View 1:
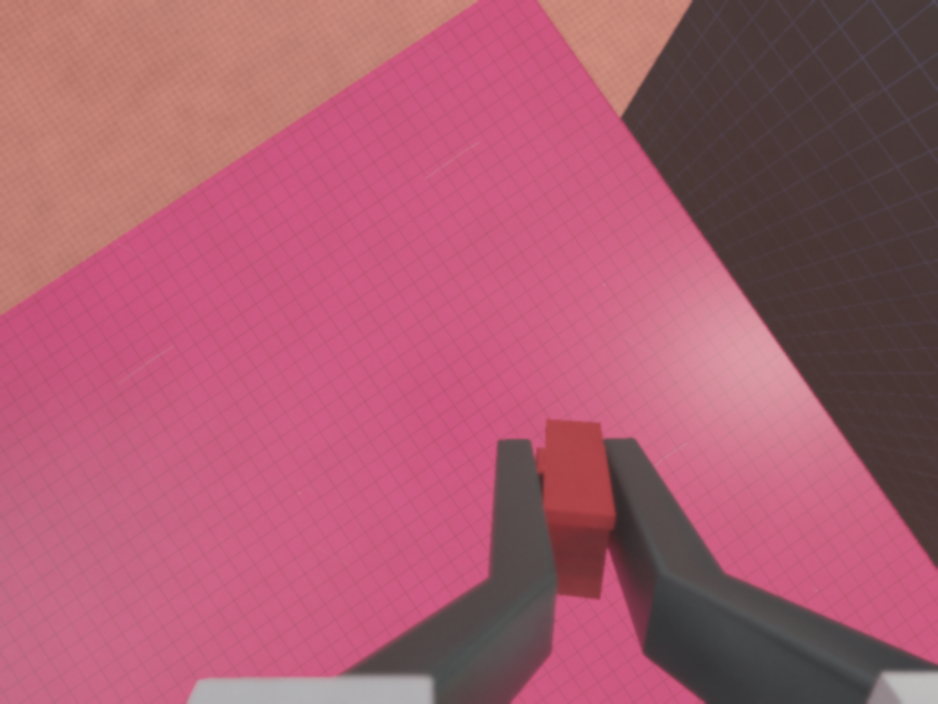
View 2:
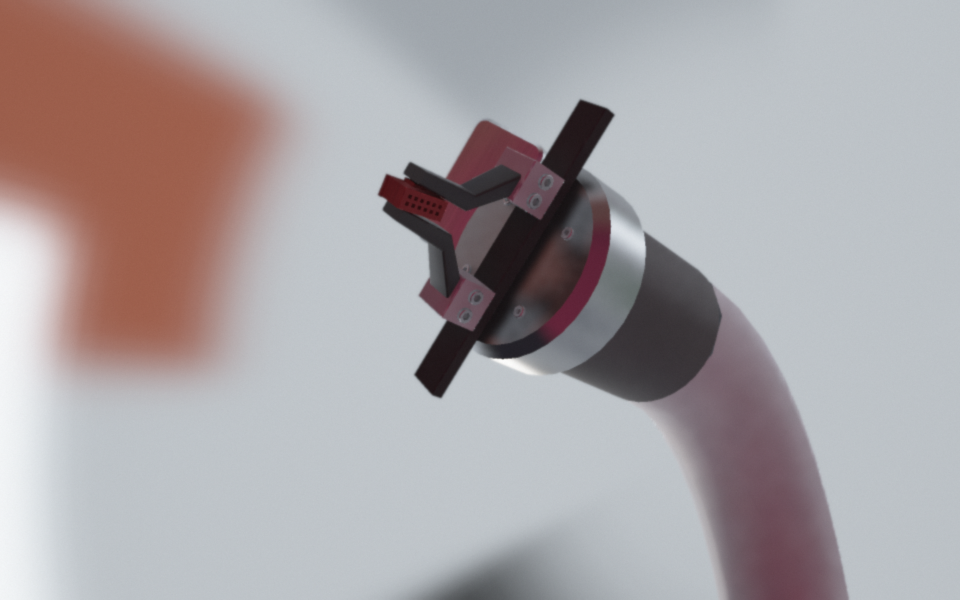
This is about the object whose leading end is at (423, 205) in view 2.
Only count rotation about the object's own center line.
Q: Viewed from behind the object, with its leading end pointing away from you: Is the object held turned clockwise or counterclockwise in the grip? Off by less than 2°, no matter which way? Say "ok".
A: clockwise

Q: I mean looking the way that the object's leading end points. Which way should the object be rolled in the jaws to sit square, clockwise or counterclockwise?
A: counterclockwise

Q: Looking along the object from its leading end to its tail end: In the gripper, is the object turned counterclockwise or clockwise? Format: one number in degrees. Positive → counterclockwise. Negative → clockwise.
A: +8.7
